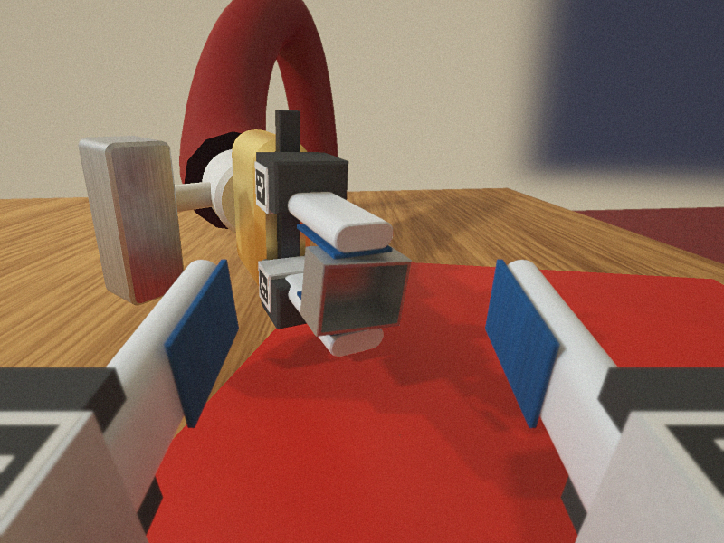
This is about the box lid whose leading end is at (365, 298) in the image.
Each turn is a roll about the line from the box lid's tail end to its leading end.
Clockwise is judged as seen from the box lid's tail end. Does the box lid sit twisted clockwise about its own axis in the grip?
No
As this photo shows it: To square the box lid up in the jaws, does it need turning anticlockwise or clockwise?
Anticlockwise
